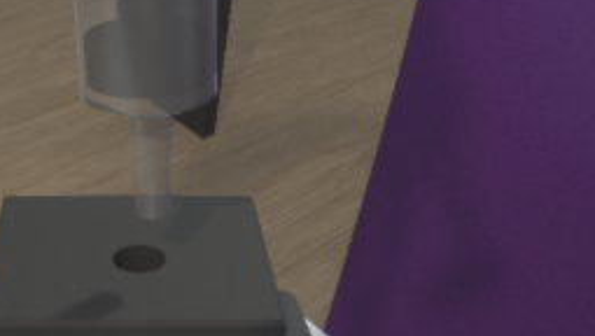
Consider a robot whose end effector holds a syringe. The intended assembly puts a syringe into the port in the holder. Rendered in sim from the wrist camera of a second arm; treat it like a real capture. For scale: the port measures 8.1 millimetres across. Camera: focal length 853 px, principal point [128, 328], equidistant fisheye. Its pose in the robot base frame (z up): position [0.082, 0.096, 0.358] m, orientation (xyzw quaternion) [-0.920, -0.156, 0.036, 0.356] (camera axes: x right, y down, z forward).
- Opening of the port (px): [139, 258]
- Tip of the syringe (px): [153, 211]
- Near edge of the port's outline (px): [139, 273]
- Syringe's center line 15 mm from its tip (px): [149, 111]
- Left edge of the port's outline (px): [112, 258]
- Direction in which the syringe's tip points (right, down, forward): [0.05, 0.80, 0.60]
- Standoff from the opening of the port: 10.0 mm
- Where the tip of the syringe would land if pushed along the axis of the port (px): [152, 272]
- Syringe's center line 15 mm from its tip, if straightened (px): [154, 110]
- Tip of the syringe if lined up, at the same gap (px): [139, 198]
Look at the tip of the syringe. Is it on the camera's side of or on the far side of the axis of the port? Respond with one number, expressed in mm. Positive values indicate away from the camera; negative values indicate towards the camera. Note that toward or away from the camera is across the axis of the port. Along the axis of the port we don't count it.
-3.9
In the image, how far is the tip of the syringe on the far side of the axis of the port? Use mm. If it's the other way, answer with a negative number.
-3.9
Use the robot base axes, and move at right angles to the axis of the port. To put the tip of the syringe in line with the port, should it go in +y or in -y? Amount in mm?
3.1 mm +y
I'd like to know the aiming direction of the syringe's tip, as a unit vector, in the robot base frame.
[0.15, -0.16, -0.98]
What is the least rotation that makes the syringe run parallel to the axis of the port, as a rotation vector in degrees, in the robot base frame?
[-2, 2, -1]
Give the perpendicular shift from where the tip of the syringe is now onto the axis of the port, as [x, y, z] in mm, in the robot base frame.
[-2.9, 3.1, -0.9]
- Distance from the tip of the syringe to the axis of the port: 4.3 mm
